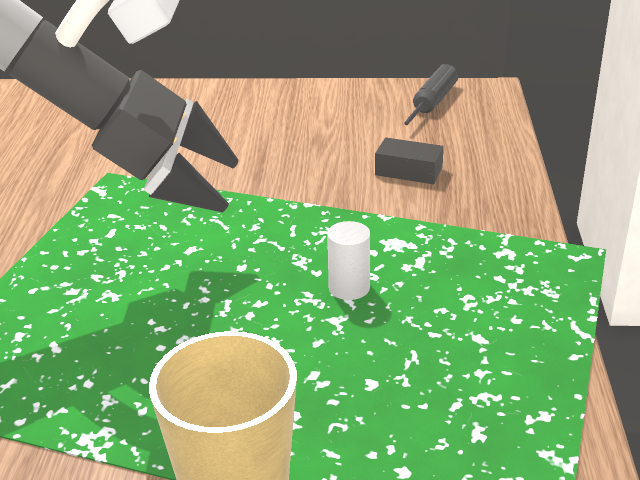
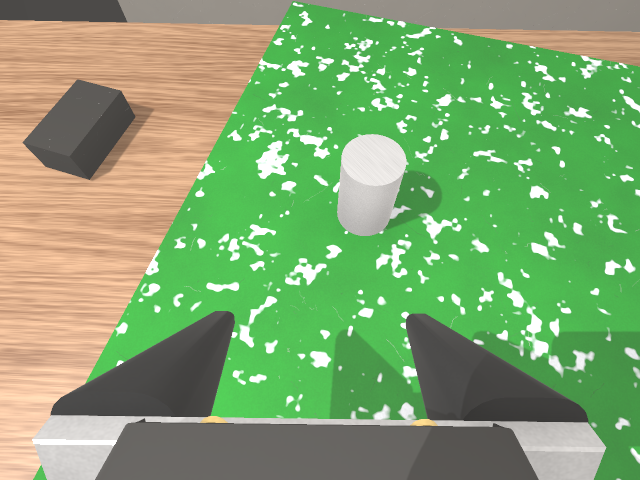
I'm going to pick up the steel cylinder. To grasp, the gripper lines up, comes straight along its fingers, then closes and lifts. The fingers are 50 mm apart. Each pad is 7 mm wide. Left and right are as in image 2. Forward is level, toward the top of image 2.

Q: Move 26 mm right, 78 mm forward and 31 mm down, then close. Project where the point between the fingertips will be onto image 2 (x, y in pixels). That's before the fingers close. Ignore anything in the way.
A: (377, 169)

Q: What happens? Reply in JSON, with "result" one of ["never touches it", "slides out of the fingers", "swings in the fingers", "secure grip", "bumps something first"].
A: {"result": "secure grip"}

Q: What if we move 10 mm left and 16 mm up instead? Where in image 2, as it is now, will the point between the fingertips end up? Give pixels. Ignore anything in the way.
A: (282, 302)

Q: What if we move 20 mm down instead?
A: (320, 337)

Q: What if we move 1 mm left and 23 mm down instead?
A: (317, 339)

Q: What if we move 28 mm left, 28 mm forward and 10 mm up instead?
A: (226, 219)

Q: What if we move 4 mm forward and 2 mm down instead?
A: (320, 308)

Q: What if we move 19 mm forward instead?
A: (320, 261)
